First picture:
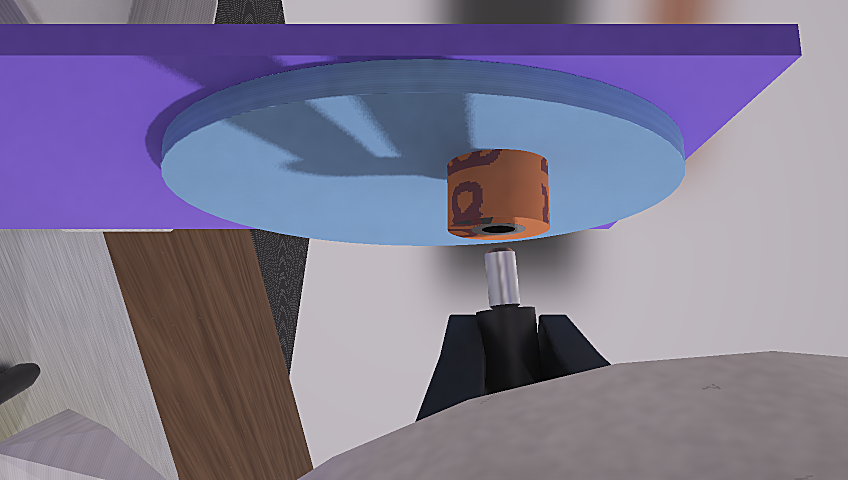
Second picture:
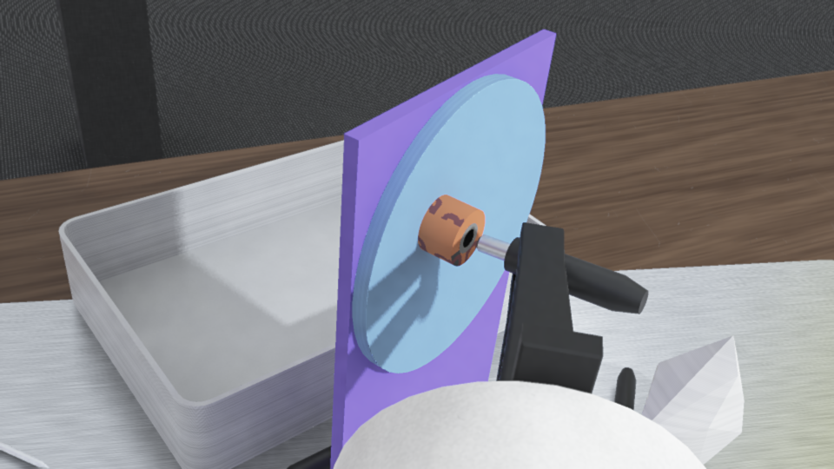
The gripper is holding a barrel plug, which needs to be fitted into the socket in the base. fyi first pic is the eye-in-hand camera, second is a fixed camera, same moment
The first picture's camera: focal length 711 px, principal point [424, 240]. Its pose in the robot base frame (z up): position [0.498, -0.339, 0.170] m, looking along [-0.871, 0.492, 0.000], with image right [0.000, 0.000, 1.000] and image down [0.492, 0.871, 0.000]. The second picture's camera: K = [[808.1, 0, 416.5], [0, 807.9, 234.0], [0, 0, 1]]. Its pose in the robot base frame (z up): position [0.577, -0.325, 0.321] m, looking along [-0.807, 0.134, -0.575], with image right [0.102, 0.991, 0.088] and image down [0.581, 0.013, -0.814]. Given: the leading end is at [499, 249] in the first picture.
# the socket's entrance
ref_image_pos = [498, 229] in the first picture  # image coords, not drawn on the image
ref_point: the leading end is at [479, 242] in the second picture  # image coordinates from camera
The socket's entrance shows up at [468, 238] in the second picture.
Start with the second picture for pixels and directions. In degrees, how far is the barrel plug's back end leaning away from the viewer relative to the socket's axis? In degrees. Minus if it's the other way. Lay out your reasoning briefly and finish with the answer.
If it were straight, the barrel plug would be seen about 68° from end-on
It's seen about 67° from end-on
Its back end leans 68 - 67 = 1° toward the viewer, so its leading end points away from the viewer
So: -1

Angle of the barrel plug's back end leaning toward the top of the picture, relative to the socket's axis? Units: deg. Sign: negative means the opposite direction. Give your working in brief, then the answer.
Leading end at [479, 242]
50 mm back along its center line: [641, 301]
If it were straight, that would be at [635, 316]
The difference has a component of 15.9 px toward the top of the picture
At about 3.72 px/mm, that's 15.9 / 3.72 = 4.3 mm
Its back end leans asin(4.3 / 50) = 5° that way, so its leading end points toward the bottom of the picture
So: 5

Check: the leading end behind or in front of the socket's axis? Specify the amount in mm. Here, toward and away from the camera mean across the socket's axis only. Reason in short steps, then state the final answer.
The second picture: leading end at [479, 242], socket at [468, 238]
The first picture: leading end at [499, 249], socket at [498, 229]
Let g be the gap along the axis, d the offset away from the second picture's camera, and s the offset downward in the second picture
s ≈ -0.4 mm
In the second picture it looks 3.5 mm out along the axis: 0.92 g + 0.38 d = 3.5
In the first picture it looks 0.0 mm across the axis (right is positive): -0.7 d - 0.71 s = 0.0
Solving: g = 3.6 mm, d = 0.4 mm
So: 0.4 mm behind
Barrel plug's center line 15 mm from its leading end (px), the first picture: [507, 332]
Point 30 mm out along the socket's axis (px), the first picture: [502, 399]
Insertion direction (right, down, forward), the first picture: [0.00, -0.98, 0.21]
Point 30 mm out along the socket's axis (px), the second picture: [557, 280]
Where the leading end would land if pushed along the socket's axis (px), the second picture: [469, 237]
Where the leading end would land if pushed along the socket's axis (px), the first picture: [498, 230]
